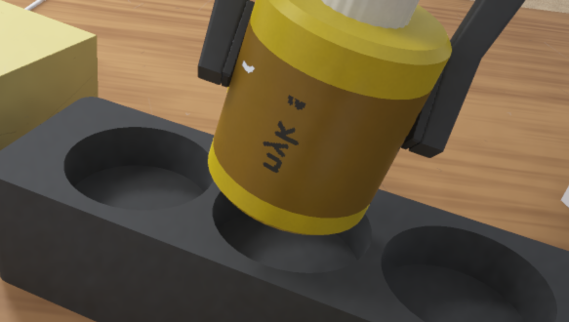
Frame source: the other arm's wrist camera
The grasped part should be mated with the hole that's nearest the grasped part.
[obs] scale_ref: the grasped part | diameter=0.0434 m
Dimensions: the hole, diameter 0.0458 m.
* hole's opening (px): (292, 218)
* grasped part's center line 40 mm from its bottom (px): (344, 44)
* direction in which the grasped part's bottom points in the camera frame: [-0.26, 0.73, 0.63]
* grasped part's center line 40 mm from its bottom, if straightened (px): (316, 36)
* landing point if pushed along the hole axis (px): (276, 227)

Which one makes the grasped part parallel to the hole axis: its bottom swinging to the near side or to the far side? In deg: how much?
0 degrees

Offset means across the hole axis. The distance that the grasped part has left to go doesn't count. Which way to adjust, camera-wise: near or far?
Far.

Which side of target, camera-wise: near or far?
Near.
